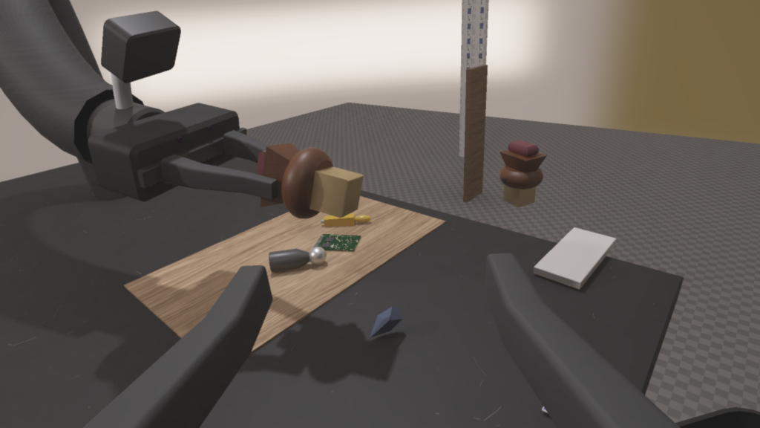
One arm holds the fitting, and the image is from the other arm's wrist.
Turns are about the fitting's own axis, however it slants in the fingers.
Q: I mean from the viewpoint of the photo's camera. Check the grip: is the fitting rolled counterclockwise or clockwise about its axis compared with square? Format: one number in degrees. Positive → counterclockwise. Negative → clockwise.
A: -14
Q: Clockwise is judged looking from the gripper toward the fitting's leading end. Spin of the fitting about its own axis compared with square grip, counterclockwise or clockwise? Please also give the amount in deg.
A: Counterclockwise, 14 degrees
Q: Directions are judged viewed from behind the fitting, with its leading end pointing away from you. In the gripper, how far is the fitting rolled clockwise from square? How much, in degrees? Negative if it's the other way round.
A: -14
